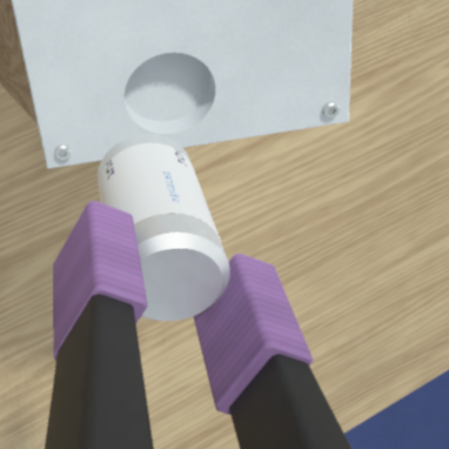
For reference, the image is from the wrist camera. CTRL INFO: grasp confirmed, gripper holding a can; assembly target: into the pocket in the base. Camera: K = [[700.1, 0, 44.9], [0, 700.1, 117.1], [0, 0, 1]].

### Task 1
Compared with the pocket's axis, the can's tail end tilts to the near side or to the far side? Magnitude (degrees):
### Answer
0°

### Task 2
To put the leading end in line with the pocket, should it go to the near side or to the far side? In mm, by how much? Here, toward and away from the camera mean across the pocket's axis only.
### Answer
Near side, 4 mm

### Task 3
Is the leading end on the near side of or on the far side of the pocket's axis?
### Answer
Far side

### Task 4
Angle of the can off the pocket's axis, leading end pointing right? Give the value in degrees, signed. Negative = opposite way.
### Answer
-1

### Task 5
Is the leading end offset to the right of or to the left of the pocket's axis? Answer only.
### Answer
Left

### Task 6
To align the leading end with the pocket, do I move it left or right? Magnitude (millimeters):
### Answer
Right, 12 mm

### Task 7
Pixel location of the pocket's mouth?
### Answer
(169, 94)

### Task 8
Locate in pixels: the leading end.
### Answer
(143, 169)

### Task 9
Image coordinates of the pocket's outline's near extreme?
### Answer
(158, 54)

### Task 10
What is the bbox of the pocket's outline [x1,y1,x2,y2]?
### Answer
[124, 52, 215, 133]

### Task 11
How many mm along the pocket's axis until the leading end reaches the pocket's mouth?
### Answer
27 mm

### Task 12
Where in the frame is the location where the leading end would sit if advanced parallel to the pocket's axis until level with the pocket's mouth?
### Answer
(131, 118)
